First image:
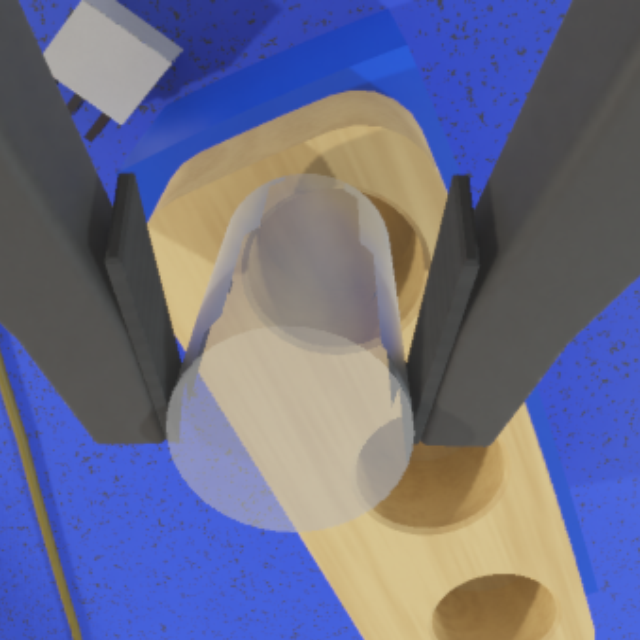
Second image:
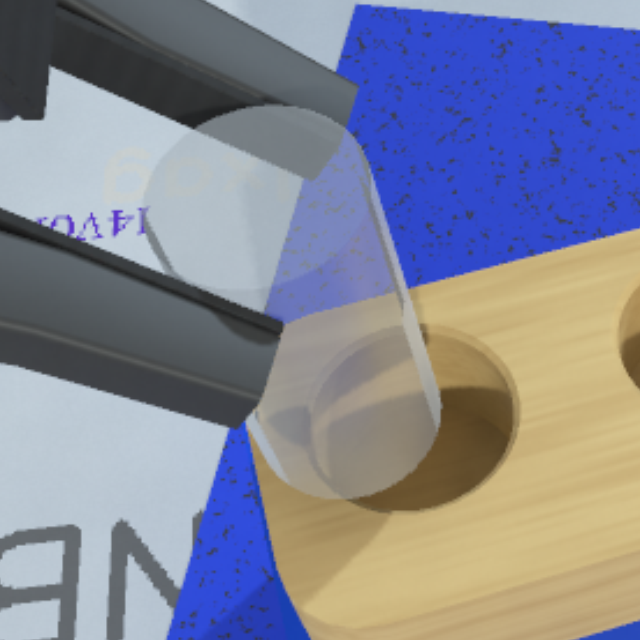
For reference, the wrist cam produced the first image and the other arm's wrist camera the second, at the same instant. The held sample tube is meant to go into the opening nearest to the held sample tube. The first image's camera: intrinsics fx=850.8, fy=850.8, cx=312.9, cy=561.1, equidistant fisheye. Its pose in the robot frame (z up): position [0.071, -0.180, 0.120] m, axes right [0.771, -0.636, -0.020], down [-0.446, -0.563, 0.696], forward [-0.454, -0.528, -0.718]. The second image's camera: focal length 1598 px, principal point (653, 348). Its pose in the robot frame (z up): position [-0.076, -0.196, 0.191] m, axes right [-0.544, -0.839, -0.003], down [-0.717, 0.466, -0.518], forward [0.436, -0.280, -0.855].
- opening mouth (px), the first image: (336, 273)
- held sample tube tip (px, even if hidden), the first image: (307, 249)
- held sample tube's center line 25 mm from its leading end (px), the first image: (300, 319)
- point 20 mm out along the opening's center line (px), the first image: (336, 331)
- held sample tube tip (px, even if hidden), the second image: (351, 420)
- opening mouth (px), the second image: (411, 415)
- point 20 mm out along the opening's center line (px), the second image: (391, 342)
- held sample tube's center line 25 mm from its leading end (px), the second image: (311, 324)
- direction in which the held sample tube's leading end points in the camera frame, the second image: [0.04, 0.51, 0.86]
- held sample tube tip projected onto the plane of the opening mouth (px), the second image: (357, 439)
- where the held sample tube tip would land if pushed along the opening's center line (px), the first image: (308, 235)
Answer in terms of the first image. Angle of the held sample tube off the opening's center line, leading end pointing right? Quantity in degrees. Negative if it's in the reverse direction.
+1
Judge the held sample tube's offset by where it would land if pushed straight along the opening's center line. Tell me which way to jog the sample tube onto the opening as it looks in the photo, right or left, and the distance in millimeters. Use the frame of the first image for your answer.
Right, 5 millimeters
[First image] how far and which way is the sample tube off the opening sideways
5 mm left
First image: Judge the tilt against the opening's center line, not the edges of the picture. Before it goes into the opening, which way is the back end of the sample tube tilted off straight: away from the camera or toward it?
The back end is tilted 2° toward the camera.
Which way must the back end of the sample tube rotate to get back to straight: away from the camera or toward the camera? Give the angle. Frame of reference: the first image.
Away from the camera, 2°
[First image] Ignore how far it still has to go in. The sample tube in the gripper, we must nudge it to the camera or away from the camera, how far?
Away from the camera, 7 mm.
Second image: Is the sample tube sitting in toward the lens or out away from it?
in
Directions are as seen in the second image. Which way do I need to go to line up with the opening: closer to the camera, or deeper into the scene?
Deeper into the scene.
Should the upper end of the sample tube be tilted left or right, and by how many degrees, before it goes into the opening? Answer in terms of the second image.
Right, 2 degrees
